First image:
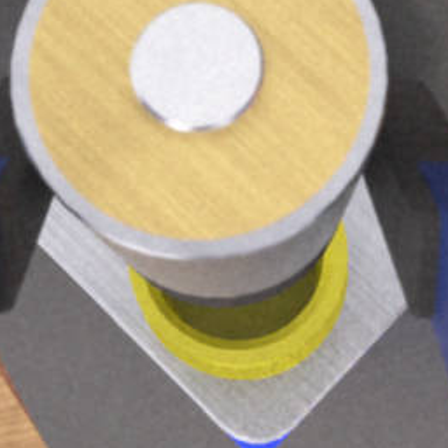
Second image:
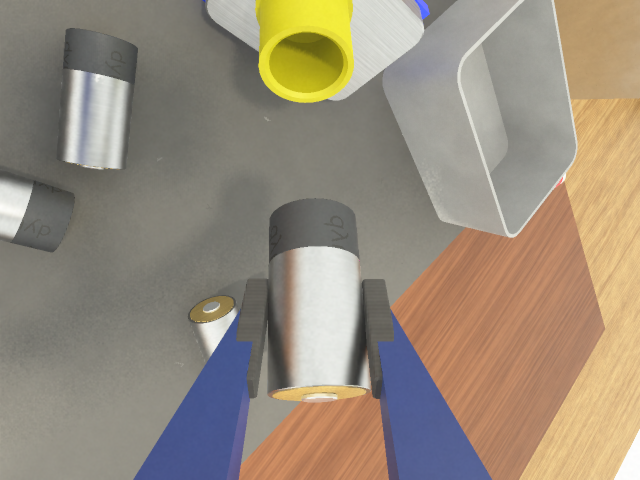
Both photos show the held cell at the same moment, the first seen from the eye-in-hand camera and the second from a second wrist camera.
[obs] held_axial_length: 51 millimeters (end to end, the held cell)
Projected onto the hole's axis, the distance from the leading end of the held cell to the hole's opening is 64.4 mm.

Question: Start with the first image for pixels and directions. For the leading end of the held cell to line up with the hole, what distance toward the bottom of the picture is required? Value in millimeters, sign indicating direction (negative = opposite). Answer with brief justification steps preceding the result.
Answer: Tip at (222, 186), hole at (236, 252)
Gap along the axis ≈ 64.4 mm
Pushed straight in, it lands at (236, 251)
Its miss has a component of 1.1 px toward the top of the picture
Scale that way ≈ 6.32 px/mm
Offset = 1.1 / 6.32 = 0.2 mm
=> +0.2
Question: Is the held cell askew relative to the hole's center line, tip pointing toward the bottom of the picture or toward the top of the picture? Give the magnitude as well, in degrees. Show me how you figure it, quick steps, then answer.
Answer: Tip at (222, 186)
50 mm back along its center line: (198, 69)
If it were straight, that would be at (197, 69)
The difference has a component of 0.0 px toward the top of the picture
At about 14.19 px/mm, that's 0.0 / 14.19 = 0.0 mm
Its rear end leans asin(0.0 / 50) = 0° that way
=> 0 deg
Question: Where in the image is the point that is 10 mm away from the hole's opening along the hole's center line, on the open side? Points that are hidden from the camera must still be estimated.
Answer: (235, 245)
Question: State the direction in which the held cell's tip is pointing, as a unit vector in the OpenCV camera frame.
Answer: [0.06, 0.22, 0.97]
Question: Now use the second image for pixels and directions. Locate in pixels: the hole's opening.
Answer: (306, 67)
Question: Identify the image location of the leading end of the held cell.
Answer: (312, 220)
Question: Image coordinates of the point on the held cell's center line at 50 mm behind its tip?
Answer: (319, 394)
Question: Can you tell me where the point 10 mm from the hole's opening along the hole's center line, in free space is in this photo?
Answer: (307, 87)
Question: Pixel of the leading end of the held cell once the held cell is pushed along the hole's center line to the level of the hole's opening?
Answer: (306, 68)
